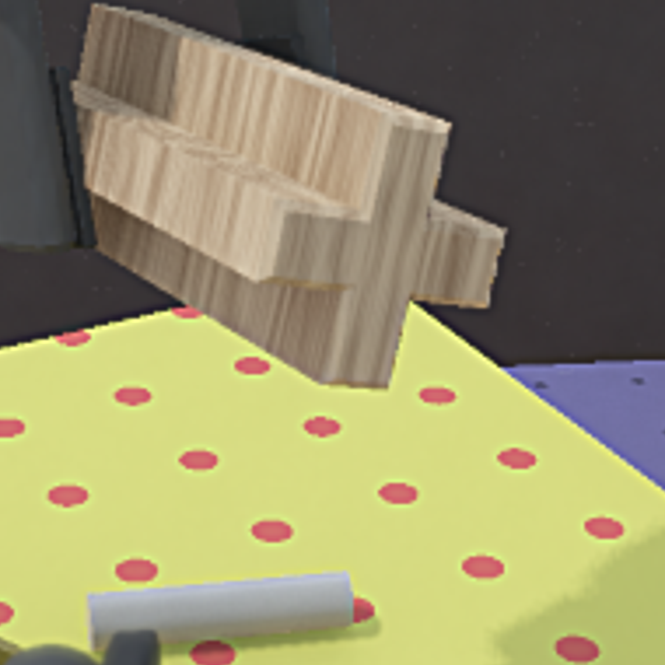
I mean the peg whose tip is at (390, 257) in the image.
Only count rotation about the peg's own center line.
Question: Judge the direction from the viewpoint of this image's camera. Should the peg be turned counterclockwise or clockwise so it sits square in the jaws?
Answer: counterclockwise
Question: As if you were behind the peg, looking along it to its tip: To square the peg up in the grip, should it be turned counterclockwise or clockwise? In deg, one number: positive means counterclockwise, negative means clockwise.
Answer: -17
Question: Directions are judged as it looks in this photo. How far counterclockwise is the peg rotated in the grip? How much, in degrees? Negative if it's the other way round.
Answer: -17
